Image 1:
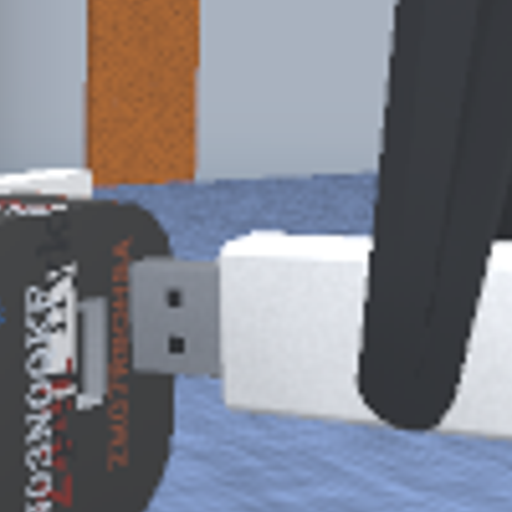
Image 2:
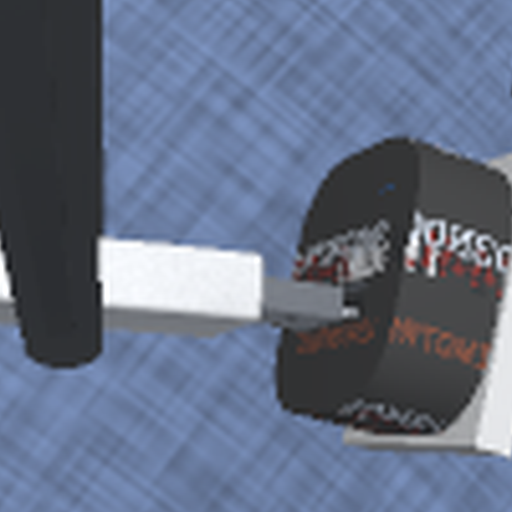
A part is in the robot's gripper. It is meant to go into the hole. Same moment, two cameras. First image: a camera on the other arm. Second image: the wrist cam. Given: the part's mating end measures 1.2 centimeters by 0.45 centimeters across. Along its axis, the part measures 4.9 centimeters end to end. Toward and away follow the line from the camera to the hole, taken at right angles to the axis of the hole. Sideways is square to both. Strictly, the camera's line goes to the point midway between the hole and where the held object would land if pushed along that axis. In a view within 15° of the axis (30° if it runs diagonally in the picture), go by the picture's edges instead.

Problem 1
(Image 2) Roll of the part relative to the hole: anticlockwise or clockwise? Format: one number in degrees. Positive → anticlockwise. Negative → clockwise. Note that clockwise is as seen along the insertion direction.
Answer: 3
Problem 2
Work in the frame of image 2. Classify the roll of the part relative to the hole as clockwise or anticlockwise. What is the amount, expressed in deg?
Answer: 3° anticlockwise
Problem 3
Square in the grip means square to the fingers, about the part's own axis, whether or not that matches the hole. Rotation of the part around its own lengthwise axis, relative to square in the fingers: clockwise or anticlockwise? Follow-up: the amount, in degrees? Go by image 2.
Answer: 25° clockwise
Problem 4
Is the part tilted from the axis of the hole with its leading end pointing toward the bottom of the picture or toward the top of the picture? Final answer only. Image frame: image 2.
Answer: up
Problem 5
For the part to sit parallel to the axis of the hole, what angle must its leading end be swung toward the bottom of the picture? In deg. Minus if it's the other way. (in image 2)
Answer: 7
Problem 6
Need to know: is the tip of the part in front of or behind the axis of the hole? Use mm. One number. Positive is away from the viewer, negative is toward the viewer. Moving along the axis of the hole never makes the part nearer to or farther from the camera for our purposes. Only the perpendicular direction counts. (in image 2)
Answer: -5.2
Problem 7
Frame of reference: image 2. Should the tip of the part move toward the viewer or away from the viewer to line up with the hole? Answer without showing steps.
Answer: away
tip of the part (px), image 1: (139, 313)
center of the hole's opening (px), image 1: (90, 353)
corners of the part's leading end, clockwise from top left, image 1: (127, 264), (147, 257), (151, 361), (131, 370)
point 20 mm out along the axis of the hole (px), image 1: (240, 379)
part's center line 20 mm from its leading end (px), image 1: (307, 326)
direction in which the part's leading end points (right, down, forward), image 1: [-0.80, -0.09, 0.59]
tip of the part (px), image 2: (323, 309)
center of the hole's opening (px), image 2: (344, 301)
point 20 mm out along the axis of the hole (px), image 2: (205, 264)
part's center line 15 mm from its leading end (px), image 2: (215, 296)
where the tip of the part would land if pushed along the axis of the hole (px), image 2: (355, 318)
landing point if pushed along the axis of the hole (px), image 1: (107, 309)
